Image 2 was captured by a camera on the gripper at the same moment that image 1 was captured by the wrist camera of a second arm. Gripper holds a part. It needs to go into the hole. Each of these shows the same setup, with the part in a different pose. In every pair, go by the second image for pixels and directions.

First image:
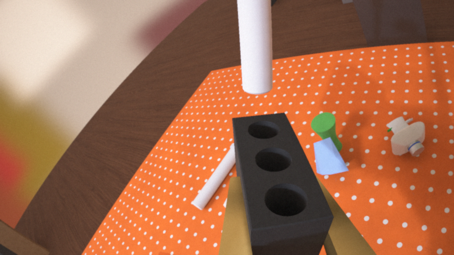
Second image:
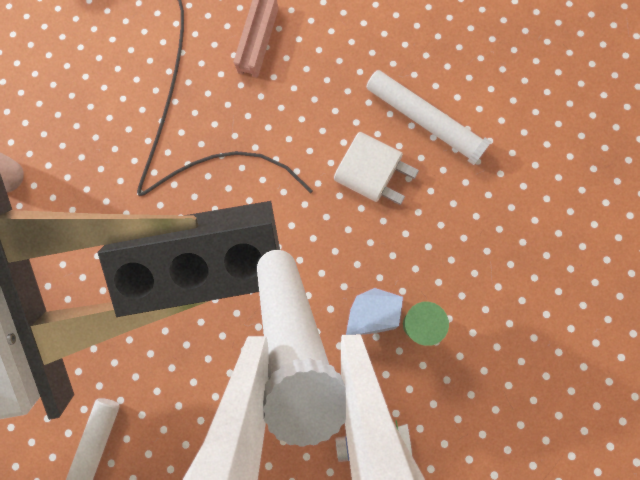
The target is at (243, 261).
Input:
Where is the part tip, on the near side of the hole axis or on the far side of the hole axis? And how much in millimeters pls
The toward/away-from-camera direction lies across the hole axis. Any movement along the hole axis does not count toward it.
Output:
3.7 mm to the near side

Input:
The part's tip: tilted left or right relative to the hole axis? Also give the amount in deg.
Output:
3 deg left

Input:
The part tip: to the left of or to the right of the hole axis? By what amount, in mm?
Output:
14.3 mm right
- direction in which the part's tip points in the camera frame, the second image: [-0.15, -0.28, 0.95]

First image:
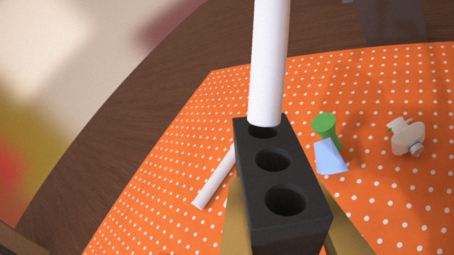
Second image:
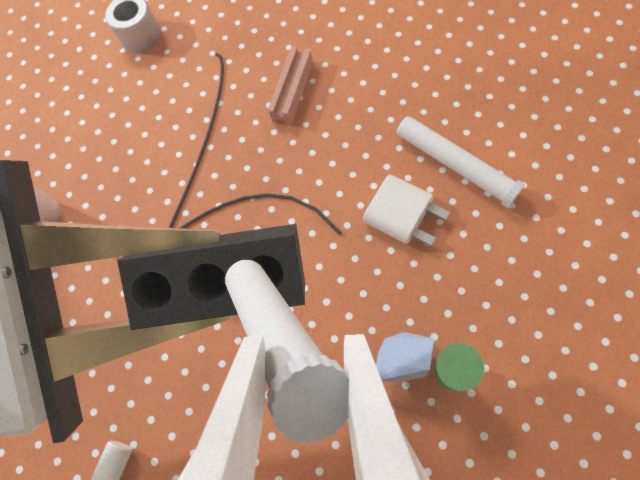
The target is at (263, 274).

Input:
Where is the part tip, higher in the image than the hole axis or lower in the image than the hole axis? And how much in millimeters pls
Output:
0.3 mm higher

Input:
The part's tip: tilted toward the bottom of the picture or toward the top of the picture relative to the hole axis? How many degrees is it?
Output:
6 deg up

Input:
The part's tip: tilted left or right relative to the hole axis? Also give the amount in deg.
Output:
16 deg left

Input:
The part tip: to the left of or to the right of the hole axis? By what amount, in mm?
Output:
6.9 mm left
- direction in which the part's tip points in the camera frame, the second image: [-0.30, -0.22, 0.93]

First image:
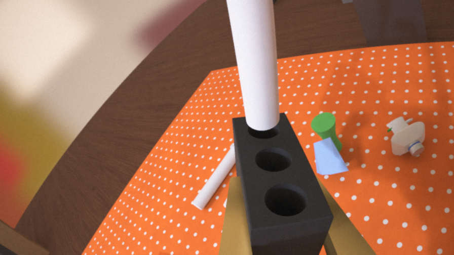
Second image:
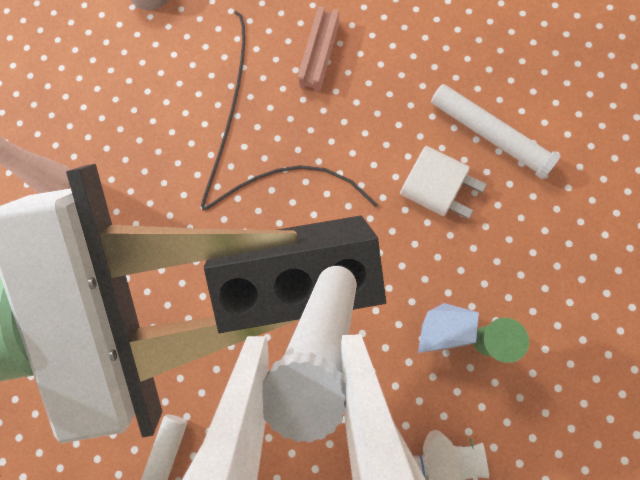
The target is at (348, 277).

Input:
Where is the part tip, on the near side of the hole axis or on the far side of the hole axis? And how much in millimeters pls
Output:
2.6 mm to the near side

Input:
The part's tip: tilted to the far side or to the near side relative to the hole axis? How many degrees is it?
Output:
7 deg to the far side

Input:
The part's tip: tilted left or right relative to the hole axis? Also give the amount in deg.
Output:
9 deg right

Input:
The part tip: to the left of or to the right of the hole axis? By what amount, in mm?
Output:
5.5 mm left
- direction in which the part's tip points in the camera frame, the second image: [0.11, -0.19, 0.98]

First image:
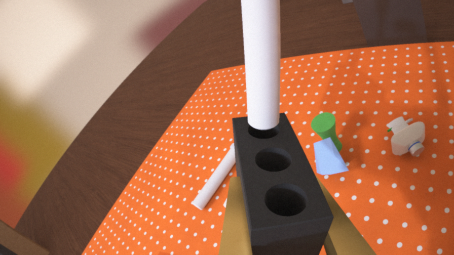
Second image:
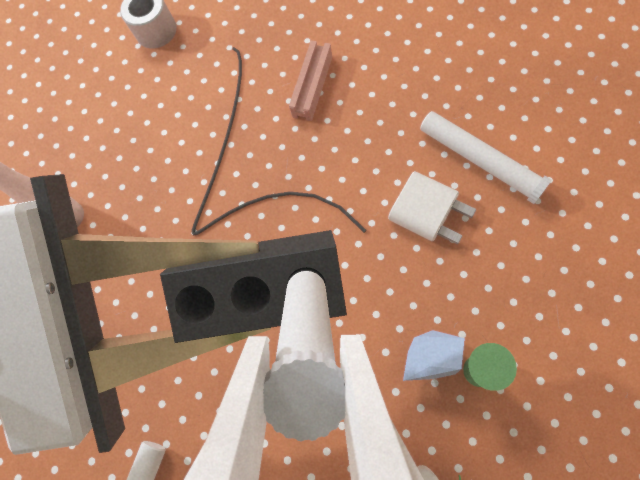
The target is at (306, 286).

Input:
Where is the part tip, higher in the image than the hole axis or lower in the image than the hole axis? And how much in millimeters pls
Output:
0.0 mm

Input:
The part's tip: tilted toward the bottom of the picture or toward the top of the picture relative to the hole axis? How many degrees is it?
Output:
0 deg

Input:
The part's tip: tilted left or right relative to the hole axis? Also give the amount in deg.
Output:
0 deg

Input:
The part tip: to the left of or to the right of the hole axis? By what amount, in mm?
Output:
0.0 mm
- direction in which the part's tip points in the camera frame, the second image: [-0.03, -0.16, 0.99]
